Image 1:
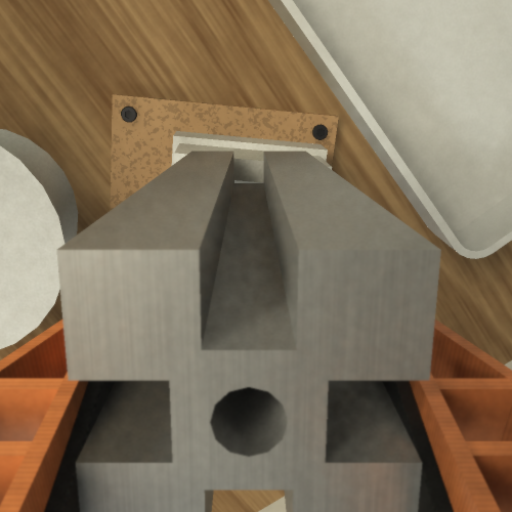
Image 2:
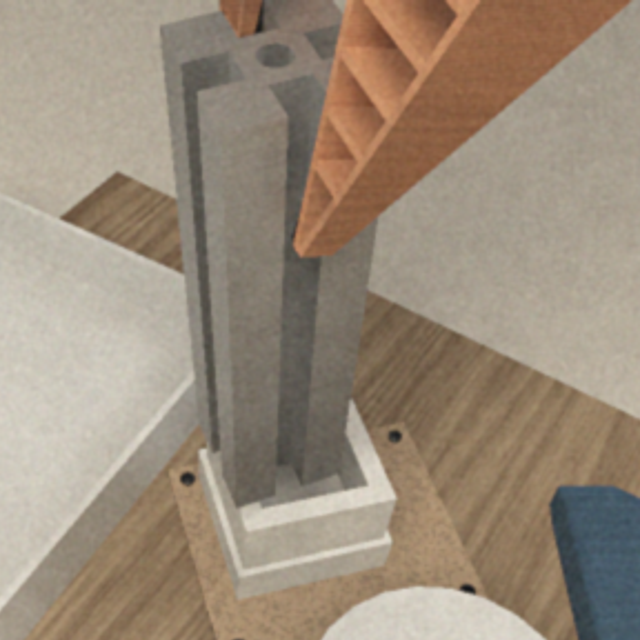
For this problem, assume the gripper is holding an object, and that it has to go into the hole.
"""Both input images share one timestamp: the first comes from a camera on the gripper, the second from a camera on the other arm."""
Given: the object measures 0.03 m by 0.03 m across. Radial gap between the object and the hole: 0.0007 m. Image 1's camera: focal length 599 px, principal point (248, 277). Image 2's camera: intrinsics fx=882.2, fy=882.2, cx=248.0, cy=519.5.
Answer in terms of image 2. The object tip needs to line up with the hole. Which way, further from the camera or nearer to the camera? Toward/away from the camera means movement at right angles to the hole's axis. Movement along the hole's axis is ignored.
Further

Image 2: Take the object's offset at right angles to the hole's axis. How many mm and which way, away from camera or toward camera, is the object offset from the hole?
4 mm toward the camera.

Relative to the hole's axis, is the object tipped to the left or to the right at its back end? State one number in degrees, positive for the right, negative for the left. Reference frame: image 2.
-2

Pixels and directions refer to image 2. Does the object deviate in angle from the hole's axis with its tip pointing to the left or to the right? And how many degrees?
2 degrees right
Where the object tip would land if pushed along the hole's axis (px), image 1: (247, 202)
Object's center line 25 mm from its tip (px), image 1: (248, 224)
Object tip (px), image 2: (267, 448)
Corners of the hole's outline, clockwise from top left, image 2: (231, 422), (332, 402), (369, 485), (261, 509)
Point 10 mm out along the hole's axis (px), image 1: (247, 246)
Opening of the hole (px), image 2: (298, 453)
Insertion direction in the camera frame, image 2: [-0.04, 0.54, 0.84]
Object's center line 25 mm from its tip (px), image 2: (268, 393)
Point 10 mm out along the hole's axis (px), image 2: (302, 431)

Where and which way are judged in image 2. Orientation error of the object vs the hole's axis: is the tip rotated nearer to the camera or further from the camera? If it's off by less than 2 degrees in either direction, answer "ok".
Further

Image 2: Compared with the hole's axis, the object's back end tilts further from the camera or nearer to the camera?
Nearer

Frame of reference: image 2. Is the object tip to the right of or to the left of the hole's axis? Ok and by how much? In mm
9 mm left

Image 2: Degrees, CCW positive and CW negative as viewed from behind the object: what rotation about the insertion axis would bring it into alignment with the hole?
-5°

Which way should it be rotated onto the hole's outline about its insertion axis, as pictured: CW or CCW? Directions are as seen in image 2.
CW
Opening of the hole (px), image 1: (246, 236)

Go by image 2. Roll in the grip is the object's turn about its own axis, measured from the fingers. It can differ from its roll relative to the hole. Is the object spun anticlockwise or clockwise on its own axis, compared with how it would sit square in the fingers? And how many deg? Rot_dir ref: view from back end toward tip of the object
0 degrees
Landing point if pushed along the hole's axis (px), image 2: (266, 461)
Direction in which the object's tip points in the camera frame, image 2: [0.01, 0.49, 0.87]
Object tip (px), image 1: (248, 207)
